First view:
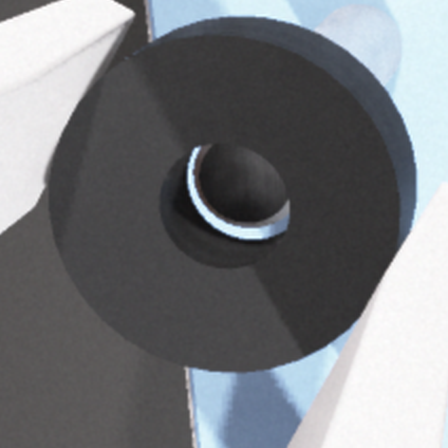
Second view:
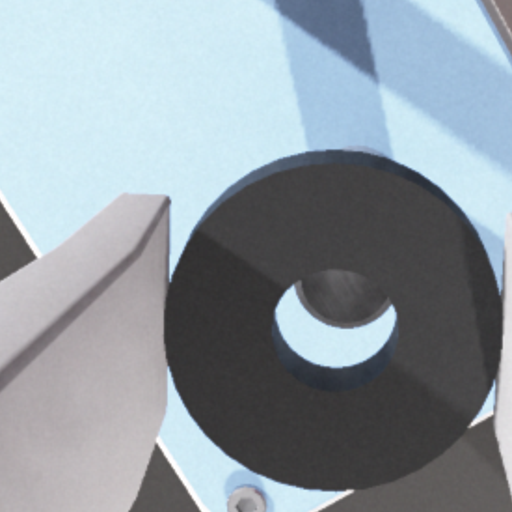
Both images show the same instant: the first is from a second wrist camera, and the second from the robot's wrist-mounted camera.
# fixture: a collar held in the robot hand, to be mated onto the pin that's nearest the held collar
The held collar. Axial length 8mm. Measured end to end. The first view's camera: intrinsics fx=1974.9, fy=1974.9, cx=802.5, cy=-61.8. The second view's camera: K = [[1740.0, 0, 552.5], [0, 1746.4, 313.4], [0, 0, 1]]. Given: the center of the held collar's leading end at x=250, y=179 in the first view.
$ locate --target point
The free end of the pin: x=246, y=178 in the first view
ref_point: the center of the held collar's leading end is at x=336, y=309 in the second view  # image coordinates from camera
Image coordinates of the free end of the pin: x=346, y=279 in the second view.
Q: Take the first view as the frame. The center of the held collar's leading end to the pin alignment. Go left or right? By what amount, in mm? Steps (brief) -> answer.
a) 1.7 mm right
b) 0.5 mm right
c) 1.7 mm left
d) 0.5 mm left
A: Leading end at x=250, y=179, pin at x=246, y=178
Gap along the axis ≈ 4.6 mm
Pushed straight on, it lands at x=262, y=164
Its miss has a component of 17.4 px right
Scale that way ≈ 10.48 px/mm
Offset = 17.4 / 10.48 = 1.7 mm
So: c

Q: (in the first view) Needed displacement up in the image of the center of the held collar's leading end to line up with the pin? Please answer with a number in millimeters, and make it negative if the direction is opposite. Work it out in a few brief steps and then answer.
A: Leading end at x=250, y=179, pin at x=246, y=178
Gap along the axis ≈ 4.6 mm
Pushed straight on, it lands at x=262, y=164
Its miss has a component of 13.5 px up in the image
Scale that way ≈ 10.05 px/mm
Offset = 13.5 / 10.05 = 1.3 mm
So: -1.3
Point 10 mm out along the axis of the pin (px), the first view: x=217, y=211
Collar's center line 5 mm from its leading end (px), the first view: x=235, y=195
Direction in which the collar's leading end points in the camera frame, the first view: [0.00, -0.17, 0.99]
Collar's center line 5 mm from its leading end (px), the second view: x=335, y=322
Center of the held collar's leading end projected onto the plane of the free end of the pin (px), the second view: x=337, y=298
